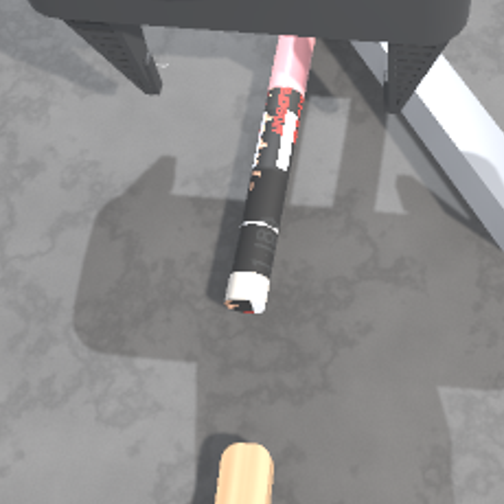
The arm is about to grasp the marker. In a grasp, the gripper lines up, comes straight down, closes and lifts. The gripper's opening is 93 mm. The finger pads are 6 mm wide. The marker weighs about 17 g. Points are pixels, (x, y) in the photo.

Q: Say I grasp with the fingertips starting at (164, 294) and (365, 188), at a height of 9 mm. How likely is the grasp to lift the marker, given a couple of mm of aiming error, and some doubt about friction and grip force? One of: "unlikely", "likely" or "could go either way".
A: could go either way
